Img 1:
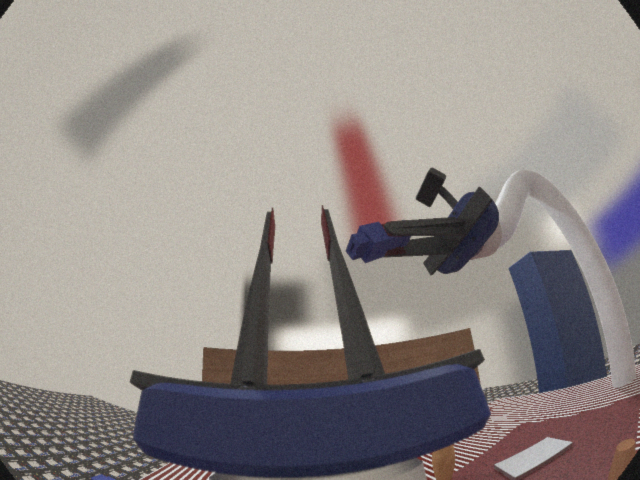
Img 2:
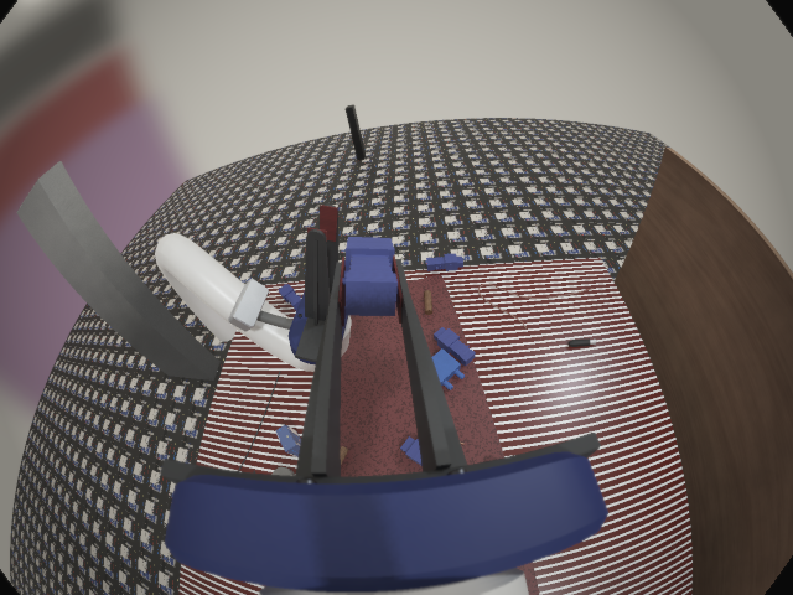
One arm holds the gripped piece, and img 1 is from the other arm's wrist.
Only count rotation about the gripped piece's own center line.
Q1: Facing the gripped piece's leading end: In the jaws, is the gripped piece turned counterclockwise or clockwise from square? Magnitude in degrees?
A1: counterclockwise, 4.5 degrees
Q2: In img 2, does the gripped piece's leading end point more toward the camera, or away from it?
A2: away
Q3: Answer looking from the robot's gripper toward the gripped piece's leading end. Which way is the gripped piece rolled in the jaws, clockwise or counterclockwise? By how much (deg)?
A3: clockwise, 4.5 degrees
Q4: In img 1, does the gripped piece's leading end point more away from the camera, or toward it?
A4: toward
